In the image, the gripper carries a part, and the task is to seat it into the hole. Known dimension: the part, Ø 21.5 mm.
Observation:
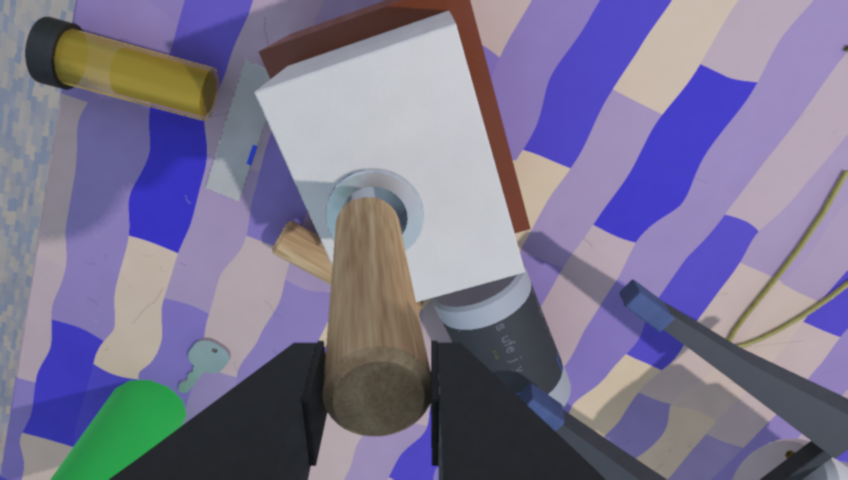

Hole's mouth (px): [374, 217]
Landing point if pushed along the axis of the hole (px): [370, 213]

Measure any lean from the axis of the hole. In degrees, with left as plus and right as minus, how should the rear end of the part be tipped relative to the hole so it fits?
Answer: +5.7°

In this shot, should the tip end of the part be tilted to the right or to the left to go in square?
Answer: It should be tilted to the right.
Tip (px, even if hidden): [367, 225]

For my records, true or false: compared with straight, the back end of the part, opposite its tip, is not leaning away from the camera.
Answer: True
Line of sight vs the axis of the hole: 24.5 degrees
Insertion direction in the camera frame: [0.00, -0.44, 0.90]
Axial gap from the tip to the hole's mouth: 9.4 mm
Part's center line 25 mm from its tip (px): [369, 255]
